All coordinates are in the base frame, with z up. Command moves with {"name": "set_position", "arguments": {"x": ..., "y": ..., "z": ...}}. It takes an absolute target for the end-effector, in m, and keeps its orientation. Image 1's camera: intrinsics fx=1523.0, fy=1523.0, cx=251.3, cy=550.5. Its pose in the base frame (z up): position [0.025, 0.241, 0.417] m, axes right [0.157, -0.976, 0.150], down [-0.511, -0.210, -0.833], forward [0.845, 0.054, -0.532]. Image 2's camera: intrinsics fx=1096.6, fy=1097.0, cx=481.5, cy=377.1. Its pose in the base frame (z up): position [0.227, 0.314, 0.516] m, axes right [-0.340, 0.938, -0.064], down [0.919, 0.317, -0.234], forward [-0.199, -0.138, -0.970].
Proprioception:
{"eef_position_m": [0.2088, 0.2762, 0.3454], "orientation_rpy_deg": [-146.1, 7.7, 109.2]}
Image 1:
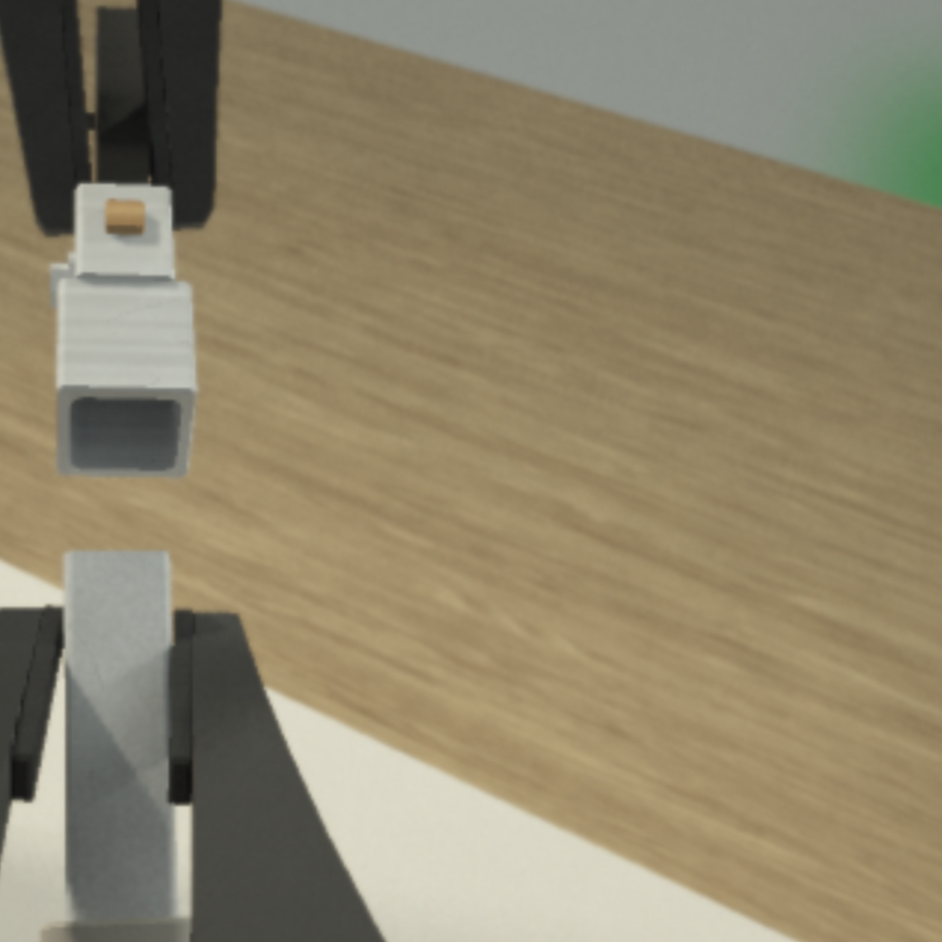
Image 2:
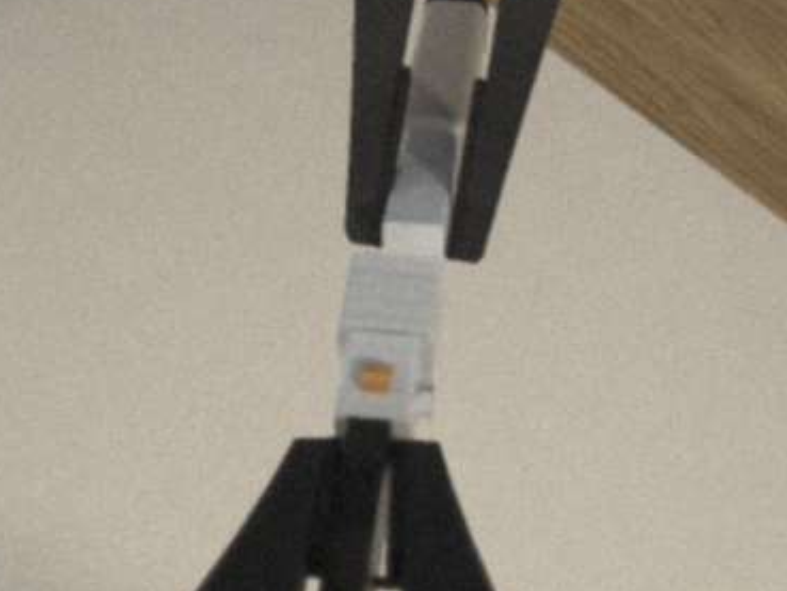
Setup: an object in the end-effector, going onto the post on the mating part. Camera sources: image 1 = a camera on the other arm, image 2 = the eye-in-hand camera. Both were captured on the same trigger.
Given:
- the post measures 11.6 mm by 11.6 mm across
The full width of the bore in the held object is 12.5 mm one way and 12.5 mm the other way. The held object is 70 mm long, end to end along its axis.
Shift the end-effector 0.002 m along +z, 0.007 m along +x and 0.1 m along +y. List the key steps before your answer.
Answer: Now at [0.2088, 0.2762, 0.3454]
Move by [0.0070, 0.1000, 0.0020]
x: 0.2088 + 0.0070 = 0.2158
y: 0.2762 + 0.1000 = 0.3762
z: 0.3454 + 0.0020 = 0.3474
Answer: {"name": "set_position", "arguments": {"x": 0.2158, "y": 0.3762, "z": 0.3474}}
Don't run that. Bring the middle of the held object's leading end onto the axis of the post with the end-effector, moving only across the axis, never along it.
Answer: {"name": "set_position", "arguments": {"x": 0.2101, "y": 0.2776, "z": 0.3433}}
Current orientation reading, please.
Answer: [-146.1, 7.7, 109.2]
